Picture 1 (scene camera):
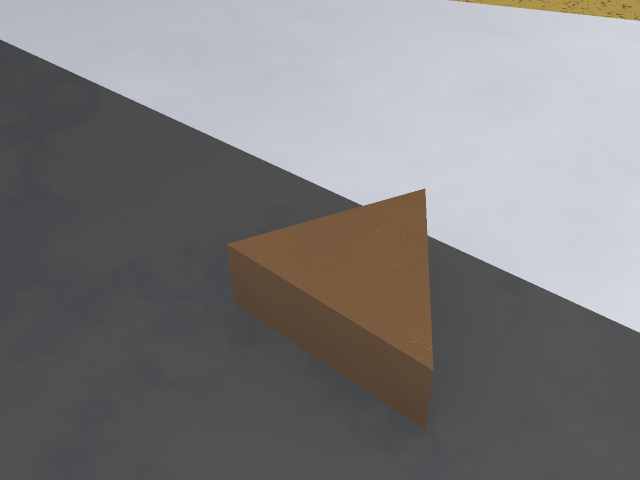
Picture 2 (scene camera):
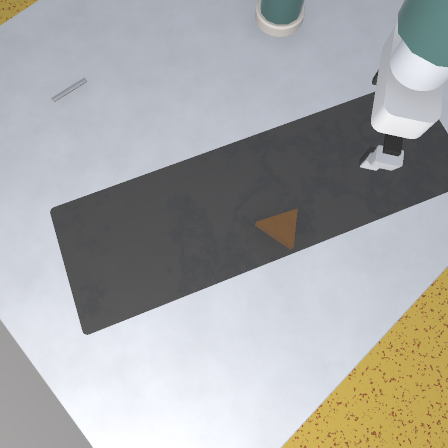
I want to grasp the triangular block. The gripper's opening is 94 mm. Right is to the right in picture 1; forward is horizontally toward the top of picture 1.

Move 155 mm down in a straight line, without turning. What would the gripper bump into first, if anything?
Nothing
